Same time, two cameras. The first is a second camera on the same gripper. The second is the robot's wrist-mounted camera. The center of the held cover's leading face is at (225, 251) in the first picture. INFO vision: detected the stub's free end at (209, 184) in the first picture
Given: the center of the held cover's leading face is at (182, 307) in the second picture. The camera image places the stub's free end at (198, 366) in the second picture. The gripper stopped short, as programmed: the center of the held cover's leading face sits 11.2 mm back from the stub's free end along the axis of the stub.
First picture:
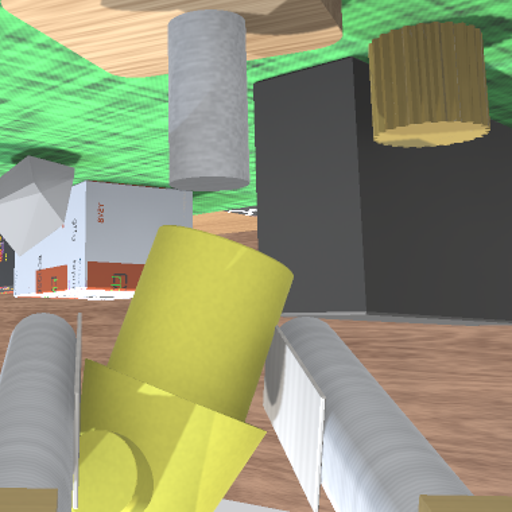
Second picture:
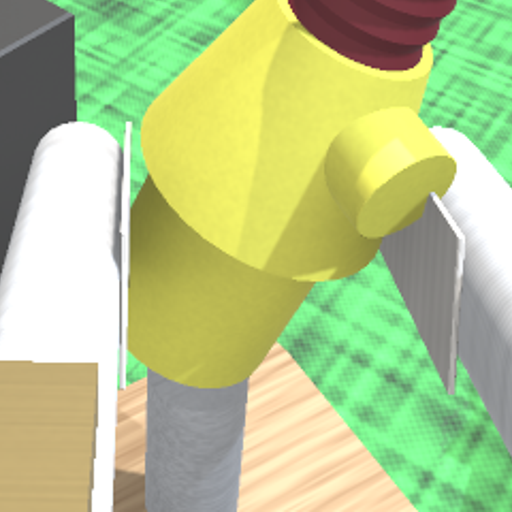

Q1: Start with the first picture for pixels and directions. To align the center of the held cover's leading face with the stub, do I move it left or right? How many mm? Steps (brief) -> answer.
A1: Leading end at (225, 251), stub at (209, 184)
Gap along the axis ≈ 11.2 mm
Pushed straight on, it lands at (223, 184)
Its miss has a component of 14.7 px right
Scale that way ≈ 6.1 px/mm
Offset = 14.7 / 6.1 = 2.4 mm
Final answer: 2.4 mm left
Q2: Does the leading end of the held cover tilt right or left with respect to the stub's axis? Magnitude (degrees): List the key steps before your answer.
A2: Leading end at (225, 251)
30 mm back along its center line: (161, 429)
If it were straight, that would be at (229, 443)
The difference has a component of 67.3 px left
At about 6.47 px/mm, that's 67.3 / 6.47 = 10.4 mm
Its back end leans asin(10.4 / 30) = 20° that way, so its leading end points right
Final answer: 20° right
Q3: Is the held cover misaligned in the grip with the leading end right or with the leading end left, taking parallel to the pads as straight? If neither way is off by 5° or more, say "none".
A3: Right
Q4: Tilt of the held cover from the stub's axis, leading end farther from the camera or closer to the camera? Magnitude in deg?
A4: 4° farther
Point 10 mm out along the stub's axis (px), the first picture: (210, 244)
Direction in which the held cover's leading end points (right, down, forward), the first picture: [0.37, -0.91, 0.19]
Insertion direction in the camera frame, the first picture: [0.01, -0.98, 0.20]
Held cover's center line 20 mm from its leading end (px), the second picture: (248, 197)
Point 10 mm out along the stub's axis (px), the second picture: (201, 313)
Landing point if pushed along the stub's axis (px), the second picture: (179, 367)
